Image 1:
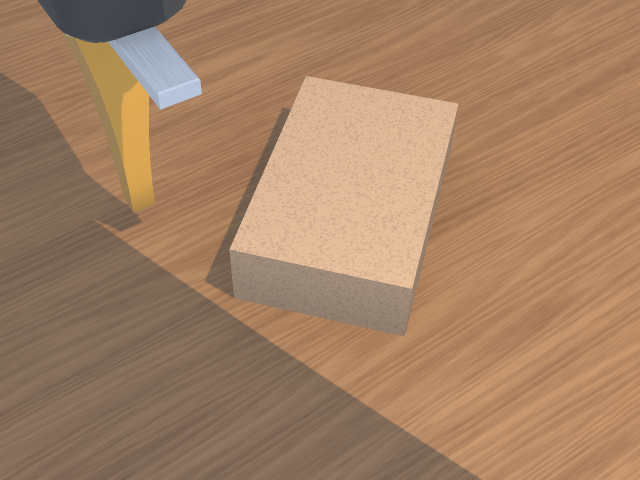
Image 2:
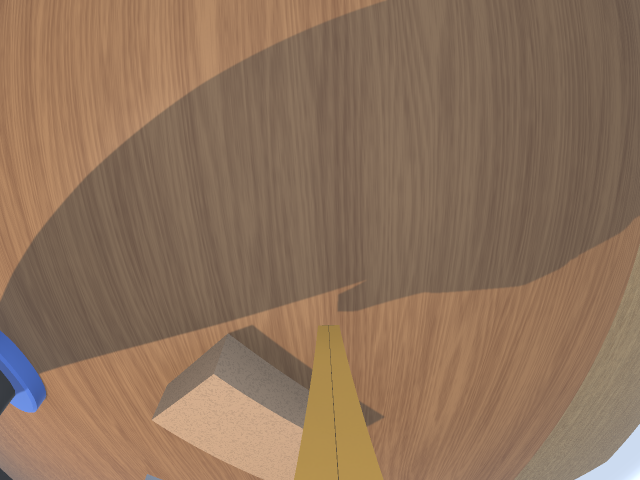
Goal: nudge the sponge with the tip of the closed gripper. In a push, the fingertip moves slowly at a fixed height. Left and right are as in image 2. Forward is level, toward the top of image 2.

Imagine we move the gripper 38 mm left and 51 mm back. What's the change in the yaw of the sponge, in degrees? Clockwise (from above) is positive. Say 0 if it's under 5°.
-12

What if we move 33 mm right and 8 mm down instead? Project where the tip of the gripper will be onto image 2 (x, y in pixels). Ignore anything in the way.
(401, 318)

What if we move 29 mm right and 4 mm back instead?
(396, 336)
